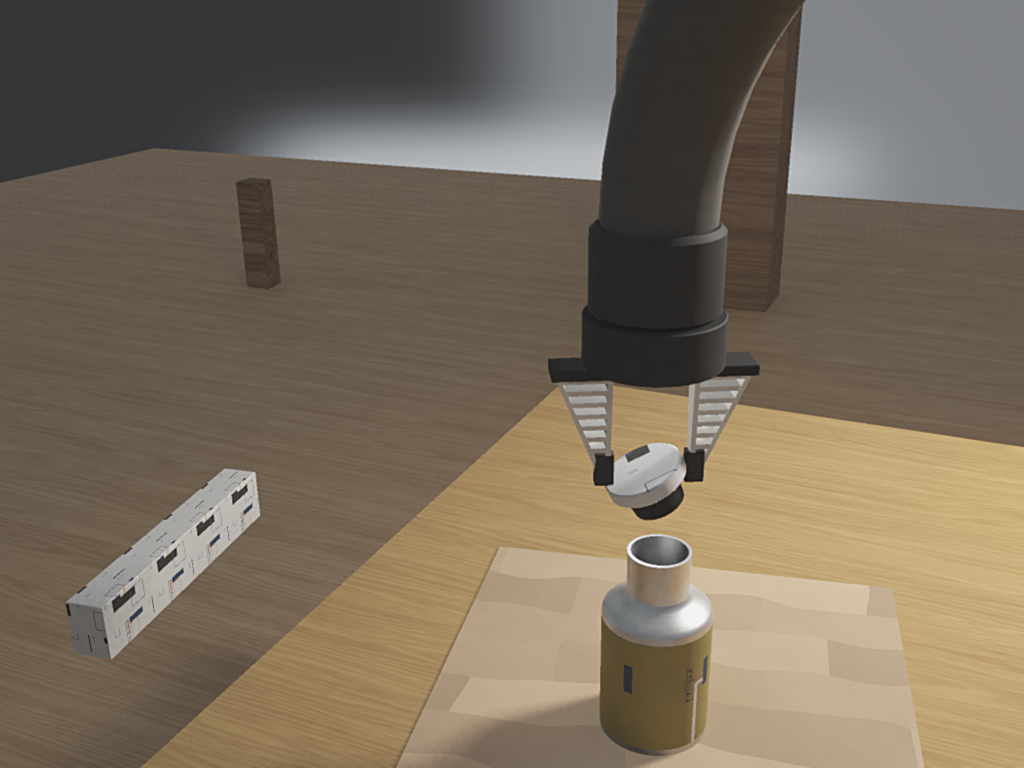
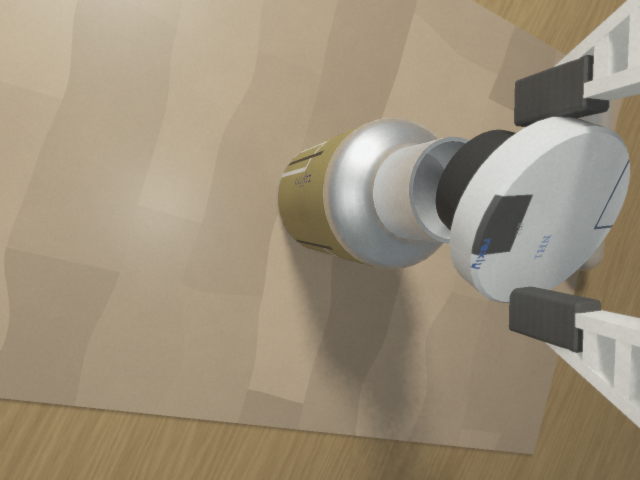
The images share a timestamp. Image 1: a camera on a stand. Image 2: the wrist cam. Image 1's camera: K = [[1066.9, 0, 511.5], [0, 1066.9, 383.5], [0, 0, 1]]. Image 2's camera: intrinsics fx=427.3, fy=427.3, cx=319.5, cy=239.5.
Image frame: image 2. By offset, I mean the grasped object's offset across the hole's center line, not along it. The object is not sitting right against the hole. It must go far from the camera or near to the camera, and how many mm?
Far from the camera, by 10 mm.
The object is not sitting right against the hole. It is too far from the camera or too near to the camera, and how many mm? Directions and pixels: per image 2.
Too near to the camera, by 10 mm.
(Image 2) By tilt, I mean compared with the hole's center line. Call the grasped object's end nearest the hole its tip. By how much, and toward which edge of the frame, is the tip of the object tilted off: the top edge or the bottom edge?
26° toward the top edge
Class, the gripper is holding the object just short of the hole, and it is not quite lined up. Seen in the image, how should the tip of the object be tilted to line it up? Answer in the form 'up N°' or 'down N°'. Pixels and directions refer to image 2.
down 26°
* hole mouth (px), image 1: (659, 550)
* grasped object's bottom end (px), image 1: (659, 502)
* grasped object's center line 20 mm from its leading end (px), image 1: (644, 474)
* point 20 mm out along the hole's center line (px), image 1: (661, 518)
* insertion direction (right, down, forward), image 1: [0.01, 0.93, 0.37]
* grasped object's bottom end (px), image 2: (481, 183)
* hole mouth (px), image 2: (454, 190)
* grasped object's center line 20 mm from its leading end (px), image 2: (540, 217)
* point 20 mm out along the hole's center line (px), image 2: (500, 187)
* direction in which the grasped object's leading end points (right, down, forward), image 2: [-0.39, -0.49, 0.78]
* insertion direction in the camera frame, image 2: [-0.35, -0.06, 0.93]
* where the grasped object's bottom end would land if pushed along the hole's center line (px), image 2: (428, 187)
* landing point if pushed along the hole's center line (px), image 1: (657, 540)
